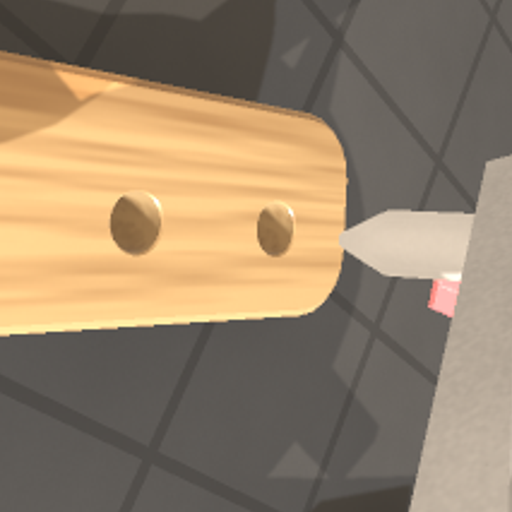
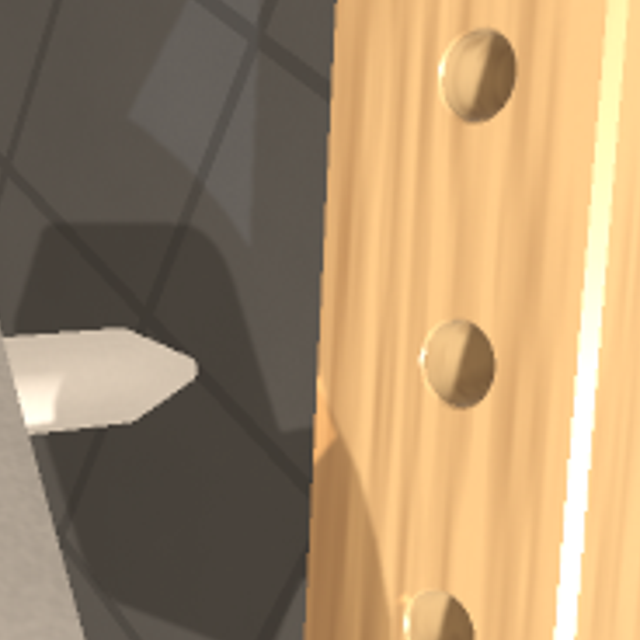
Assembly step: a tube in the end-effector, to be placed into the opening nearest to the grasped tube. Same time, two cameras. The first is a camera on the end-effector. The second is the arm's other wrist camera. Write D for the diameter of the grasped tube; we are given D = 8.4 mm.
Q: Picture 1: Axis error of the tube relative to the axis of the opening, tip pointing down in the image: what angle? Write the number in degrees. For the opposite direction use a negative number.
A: 0

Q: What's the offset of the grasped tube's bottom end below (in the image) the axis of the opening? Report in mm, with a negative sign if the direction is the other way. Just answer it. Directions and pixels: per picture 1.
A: +0.5

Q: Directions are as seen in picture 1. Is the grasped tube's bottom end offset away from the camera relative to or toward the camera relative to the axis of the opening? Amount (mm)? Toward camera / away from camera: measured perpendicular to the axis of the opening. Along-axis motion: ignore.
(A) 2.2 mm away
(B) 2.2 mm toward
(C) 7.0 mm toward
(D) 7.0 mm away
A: A

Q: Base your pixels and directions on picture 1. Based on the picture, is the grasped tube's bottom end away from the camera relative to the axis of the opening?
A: Yes
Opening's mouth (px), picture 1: (137, 222)
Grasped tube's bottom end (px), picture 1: (343, 240)
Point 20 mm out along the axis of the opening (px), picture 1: (240, 229)
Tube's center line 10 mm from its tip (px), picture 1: (406, 244)
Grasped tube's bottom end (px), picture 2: (189, 368)
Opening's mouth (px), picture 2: (456, 363)
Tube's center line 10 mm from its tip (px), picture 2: (99, 377)
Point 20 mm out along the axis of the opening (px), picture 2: (313, 378)
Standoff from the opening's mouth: 35.8 mm
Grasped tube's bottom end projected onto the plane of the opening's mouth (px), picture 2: (462, 343)
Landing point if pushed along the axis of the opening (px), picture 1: (149, 226)
